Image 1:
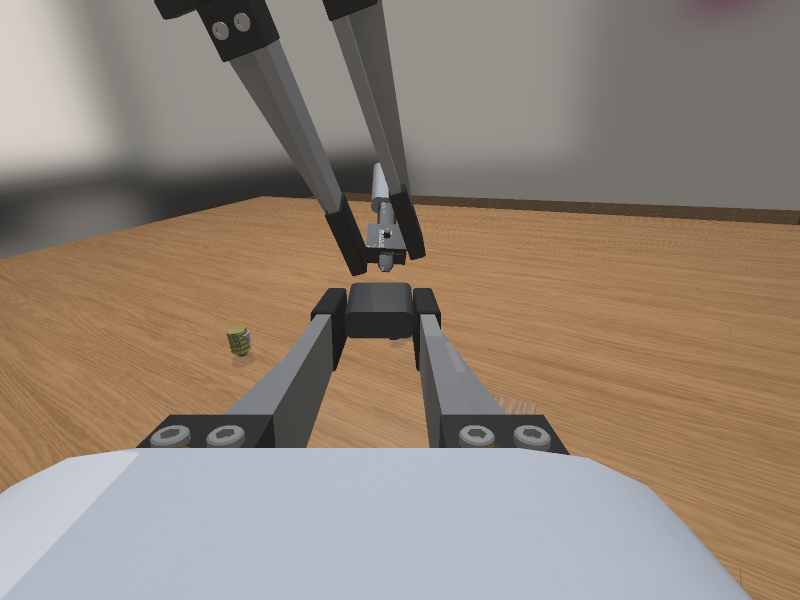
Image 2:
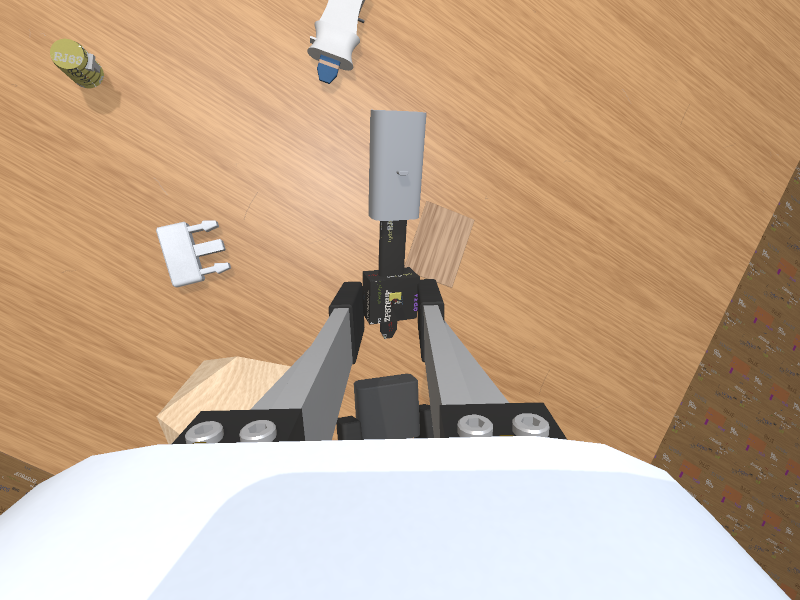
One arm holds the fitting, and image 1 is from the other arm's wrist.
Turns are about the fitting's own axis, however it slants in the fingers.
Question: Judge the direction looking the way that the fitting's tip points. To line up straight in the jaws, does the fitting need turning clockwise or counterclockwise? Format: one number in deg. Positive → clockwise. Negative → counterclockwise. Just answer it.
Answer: 21
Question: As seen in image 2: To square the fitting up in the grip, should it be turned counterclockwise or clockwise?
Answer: Clockwise
